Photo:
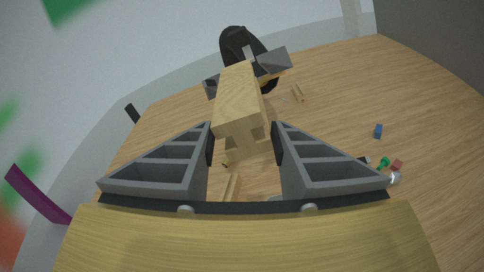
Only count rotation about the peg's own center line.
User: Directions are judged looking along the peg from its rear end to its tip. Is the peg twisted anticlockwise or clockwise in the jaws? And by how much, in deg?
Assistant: 21° anticlockwise
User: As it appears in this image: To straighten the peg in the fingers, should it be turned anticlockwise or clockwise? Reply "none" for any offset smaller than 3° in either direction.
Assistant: clockwise
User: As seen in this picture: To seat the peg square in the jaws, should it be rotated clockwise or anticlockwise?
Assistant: clockwise
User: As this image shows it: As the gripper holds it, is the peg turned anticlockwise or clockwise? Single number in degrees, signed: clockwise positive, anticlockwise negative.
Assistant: -21
